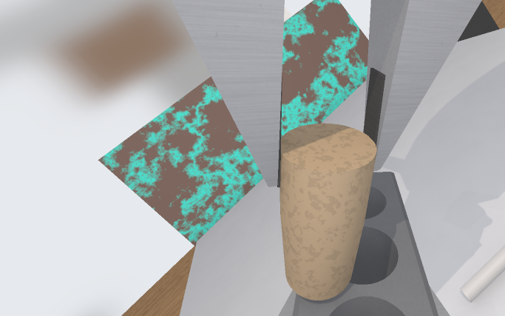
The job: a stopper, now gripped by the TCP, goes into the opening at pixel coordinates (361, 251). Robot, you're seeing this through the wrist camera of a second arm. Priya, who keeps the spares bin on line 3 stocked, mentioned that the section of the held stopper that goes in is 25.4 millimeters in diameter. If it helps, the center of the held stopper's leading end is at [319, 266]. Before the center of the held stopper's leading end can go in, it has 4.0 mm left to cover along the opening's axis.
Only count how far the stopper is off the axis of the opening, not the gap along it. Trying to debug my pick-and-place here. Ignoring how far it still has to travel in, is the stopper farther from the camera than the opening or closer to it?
Closer
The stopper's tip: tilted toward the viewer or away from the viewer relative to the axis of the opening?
away
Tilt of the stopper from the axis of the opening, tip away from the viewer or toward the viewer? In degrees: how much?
away, 3.6°
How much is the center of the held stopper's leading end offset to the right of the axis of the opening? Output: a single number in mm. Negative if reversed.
-15
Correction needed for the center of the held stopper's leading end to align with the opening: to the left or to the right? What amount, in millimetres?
right, 15 mm
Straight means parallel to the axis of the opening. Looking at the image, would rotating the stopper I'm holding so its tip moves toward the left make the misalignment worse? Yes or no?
Yes
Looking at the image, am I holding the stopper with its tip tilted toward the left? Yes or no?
Yes
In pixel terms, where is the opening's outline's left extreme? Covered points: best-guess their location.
[326, 254]
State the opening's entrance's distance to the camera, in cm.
11.8 cm
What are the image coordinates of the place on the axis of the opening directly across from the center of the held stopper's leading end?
[361, 242]
